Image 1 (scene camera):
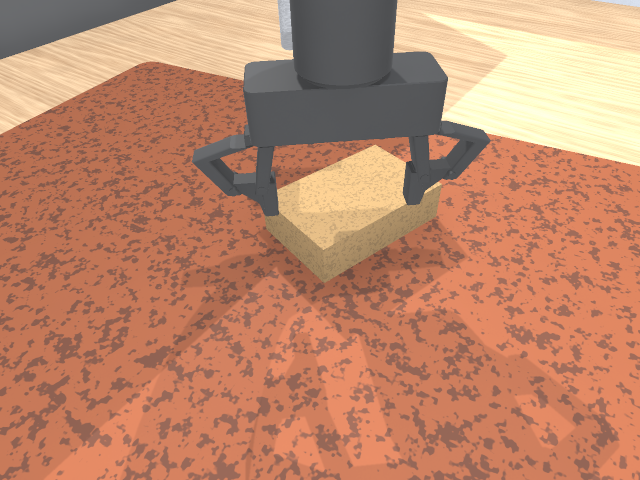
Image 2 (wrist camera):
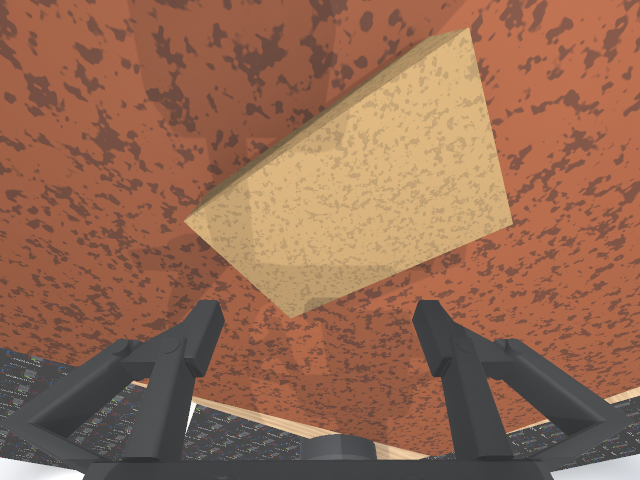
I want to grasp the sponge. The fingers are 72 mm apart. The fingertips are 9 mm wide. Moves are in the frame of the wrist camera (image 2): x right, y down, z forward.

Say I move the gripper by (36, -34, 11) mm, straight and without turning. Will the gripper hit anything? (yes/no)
yes

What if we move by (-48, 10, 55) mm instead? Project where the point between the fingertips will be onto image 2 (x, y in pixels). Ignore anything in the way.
(238, 301)

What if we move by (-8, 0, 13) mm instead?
(299, 301)

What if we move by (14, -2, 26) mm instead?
(349, 291)

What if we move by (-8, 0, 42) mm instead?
(304, 288)
